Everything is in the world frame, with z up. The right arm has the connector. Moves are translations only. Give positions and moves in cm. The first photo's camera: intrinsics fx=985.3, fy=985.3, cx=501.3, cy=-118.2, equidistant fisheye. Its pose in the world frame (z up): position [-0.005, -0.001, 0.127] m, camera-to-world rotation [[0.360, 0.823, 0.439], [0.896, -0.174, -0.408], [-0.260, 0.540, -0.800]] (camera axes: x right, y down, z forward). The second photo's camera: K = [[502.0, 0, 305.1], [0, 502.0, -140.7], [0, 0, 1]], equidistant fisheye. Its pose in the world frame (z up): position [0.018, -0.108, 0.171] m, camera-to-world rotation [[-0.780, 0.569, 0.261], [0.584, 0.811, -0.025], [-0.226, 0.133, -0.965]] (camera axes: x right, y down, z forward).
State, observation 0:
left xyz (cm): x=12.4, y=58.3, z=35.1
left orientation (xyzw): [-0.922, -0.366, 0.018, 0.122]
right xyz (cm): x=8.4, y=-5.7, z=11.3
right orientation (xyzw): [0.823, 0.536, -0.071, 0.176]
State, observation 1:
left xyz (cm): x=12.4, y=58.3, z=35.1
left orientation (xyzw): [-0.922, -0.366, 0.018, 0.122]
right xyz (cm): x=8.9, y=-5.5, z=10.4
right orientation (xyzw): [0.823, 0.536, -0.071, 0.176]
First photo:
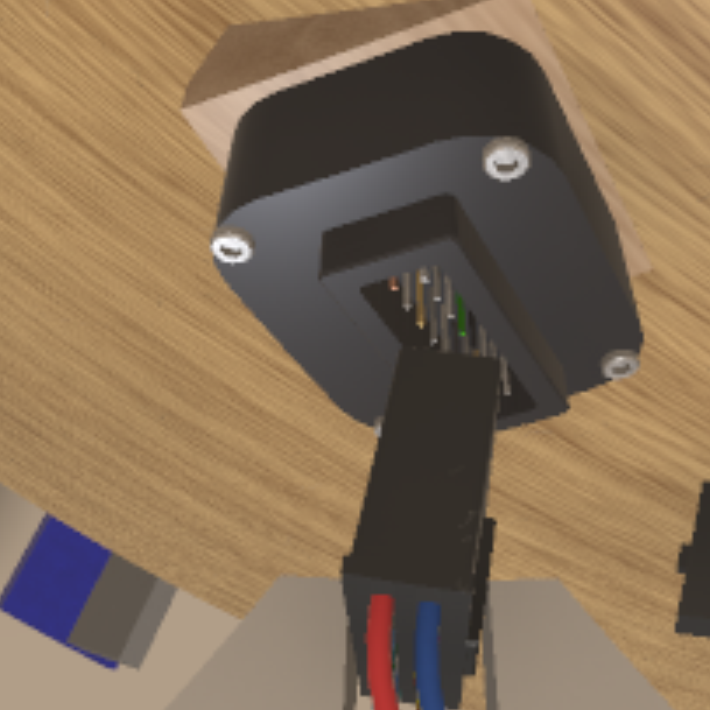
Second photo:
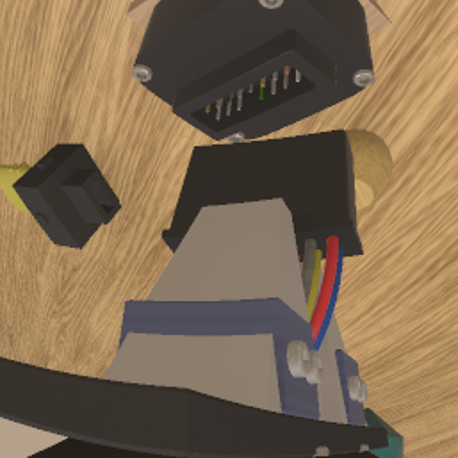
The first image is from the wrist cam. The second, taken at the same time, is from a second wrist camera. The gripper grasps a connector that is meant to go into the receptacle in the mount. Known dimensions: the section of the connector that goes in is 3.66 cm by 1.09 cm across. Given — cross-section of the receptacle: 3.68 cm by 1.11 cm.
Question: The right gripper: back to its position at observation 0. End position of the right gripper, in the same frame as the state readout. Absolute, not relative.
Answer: x=8.4, y=-5.7, z=11.3
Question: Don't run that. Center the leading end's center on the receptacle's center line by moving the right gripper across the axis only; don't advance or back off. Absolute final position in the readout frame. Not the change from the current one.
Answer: x=9.7, y=-5.6, z=10.4
